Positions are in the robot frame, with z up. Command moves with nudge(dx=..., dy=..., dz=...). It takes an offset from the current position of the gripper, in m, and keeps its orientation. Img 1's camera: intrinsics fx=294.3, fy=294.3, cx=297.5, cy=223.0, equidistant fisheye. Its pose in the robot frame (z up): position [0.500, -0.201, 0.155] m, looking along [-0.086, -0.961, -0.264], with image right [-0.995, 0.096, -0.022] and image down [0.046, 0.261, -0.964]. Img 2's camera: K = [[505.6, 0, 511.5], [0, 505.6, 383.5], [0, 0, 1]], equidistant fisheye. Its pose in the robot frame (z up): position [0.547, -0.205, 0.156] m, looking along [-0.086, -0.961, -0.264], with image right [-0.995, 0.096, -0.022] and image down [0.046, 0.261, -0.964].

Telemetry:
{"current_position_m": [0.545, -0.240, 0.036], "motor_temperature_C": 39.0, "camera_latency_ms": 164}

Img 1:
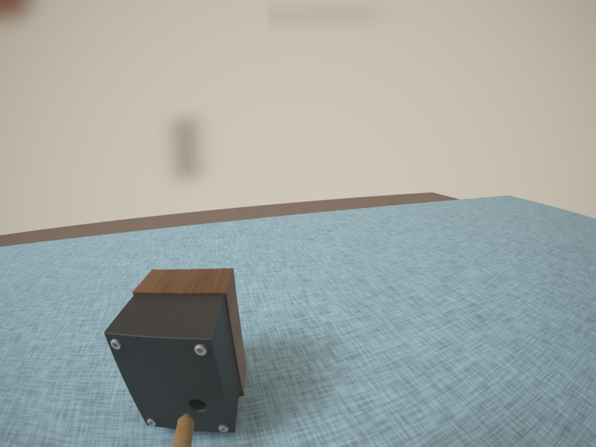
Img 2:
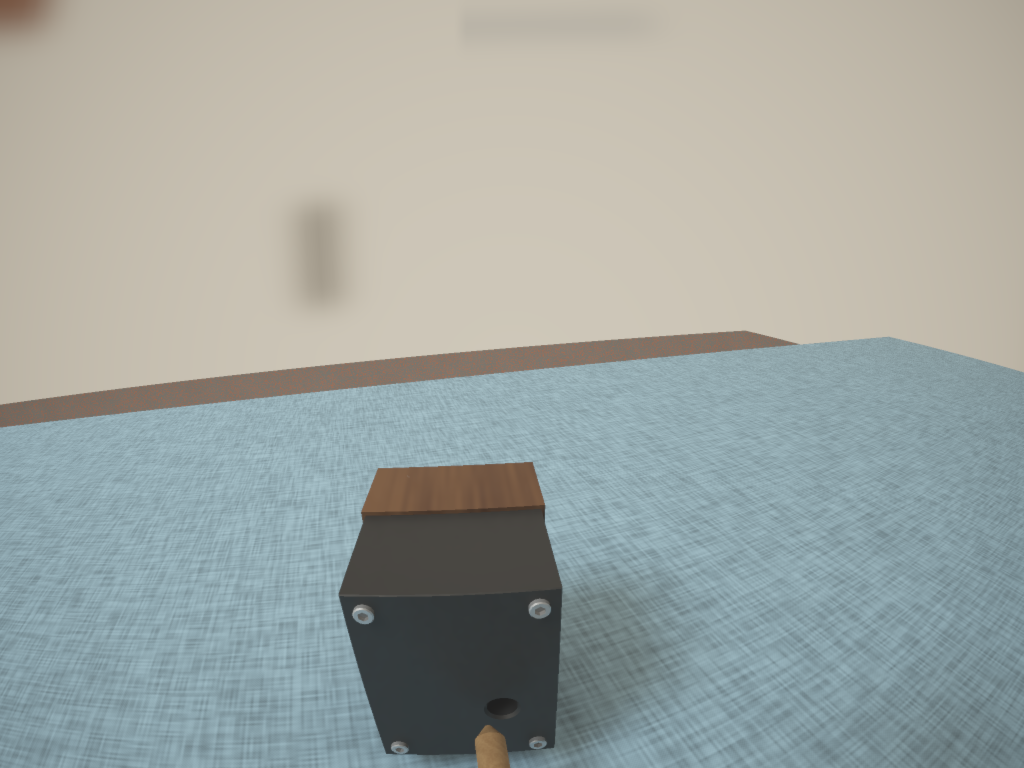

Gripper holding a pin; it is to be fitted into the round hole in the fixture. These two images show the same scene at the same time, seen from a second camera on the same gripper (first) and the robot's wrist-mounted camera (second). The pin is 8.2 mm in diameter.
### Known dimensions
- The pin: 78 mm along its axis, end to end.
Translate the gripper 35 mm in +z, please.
nudge(dx=0.000, dy=0.000, dz=0.035)

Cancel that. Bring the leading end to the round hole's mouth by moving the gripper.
nudge(dx=-0.004, dy=-0.006, dz=0.000)
